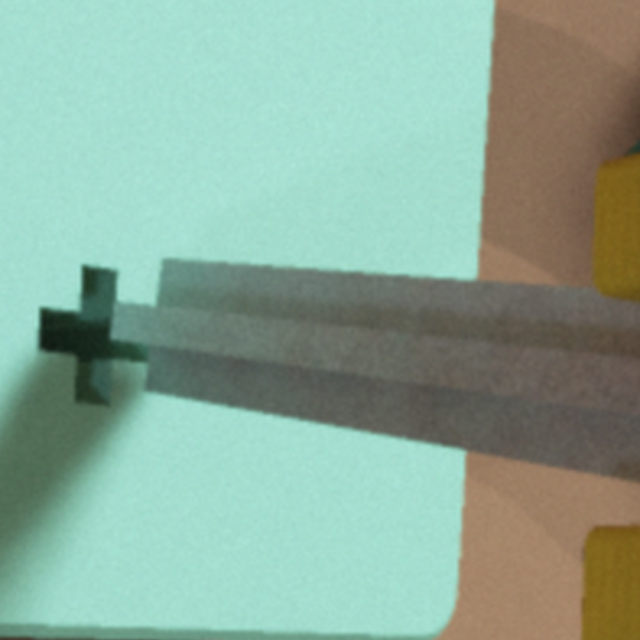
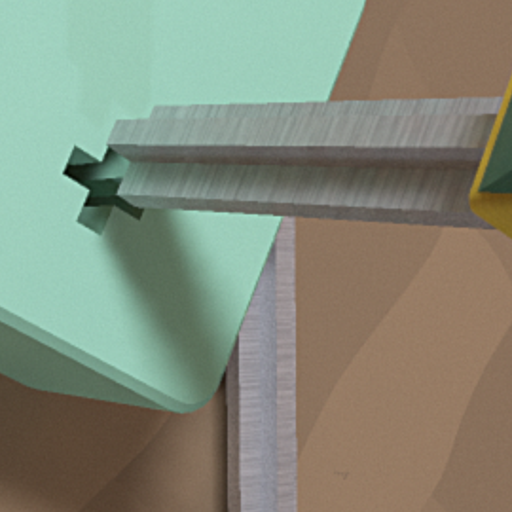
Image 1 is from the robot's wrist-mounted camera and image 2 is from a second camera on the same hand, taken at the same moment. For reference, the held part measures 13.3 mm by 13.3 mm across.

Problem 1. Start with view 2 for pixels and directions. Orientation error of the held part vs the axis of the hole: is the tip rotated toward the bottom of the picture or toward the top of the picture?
Up

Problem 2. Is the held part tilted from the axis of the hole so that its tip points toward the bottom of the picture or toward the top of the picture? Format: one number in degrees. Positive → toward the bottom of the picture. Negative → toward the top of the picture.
-5

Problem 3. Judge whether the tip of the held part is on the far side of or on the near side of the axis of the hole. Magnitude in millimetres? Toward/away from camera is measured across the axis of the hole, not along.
Far side, 1.1 mm

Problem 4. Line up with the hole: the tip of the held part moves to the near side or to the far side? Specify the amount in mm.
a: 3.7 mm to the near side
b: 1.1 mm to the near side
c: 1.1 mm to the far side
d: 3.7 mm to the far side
b

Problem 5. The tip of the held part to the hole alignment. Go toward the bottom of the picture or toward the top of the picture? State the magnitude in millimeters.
Down, 3.2 mm

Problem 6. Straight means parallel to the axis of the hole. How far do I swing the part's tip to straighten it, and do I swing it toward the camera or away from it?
6°, away from the camera

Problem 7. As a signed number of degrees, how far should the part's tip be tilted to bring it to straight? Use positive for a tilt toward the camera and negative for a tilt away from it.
-6°
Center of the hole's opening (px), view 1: (96,335)
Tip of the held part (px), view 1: (163,326)
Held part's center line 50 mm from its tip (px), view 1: (521,371)
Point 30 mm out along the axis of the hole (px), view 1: (280,314)
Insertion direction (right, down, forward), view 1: [-0.50, -0.05, 0.86]
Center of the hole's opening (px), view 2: (107,183)
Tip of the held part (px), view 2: (140,156)
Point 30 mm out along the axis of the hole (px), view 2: (241,172)
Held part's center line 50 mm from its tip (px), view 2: (447,161)
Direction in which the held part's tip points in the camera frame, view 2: [-0.63, -0.10, 0.77]
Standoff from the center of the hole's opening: 7.2 mm
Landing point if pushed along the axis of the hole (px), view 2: (112,159)
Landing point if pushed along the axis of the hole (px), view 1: (123,330)

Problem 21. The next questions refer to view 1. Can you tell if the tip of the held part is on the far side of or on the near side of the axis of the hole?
Far side
